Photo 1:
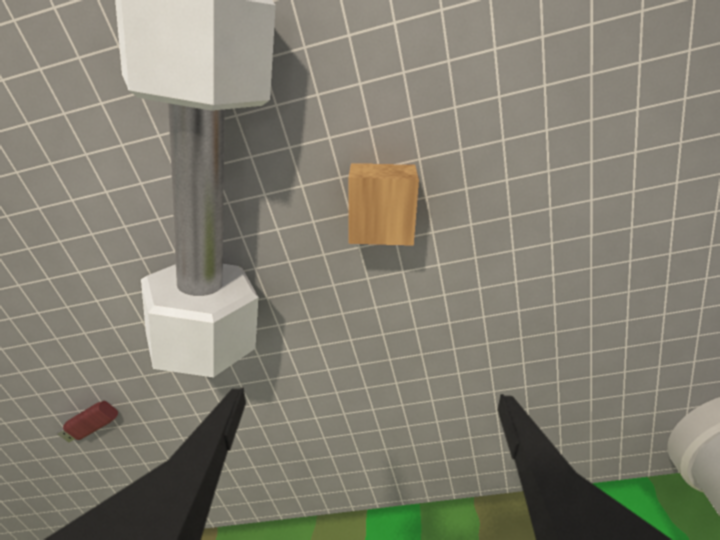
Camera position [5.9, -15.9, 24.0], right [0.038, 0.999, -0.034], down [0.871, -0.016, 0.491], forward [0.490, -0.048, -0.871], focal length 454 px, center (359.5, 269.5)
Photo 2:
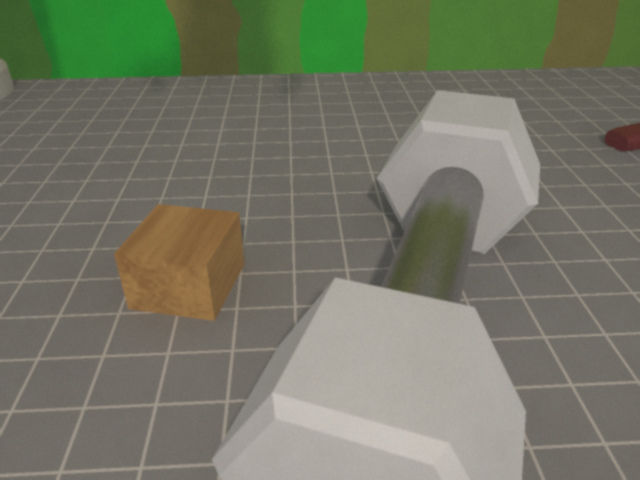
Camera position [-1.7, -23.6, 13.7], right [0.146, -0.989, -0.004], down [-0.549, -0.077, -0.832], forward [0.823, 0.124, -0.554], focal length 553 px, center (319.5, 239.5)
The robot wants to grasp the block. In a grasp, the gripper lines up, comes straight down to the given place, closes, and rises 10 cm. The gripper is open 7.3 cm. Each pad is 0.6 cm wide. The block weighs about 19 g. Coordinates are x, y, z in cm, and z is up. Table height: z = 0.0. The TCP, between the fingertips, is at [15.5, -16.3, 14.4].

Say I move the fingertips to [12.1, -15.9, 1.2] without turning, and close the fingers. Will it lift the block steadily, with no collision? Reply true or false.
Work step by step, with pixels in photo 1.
Open fingertips: [309, 155] and [454, 156]
Their height above the table: 1.2 cm
Way in: clear.
Between the pads: nothing. They close 0.4 cm to the side of it.
Answer: false
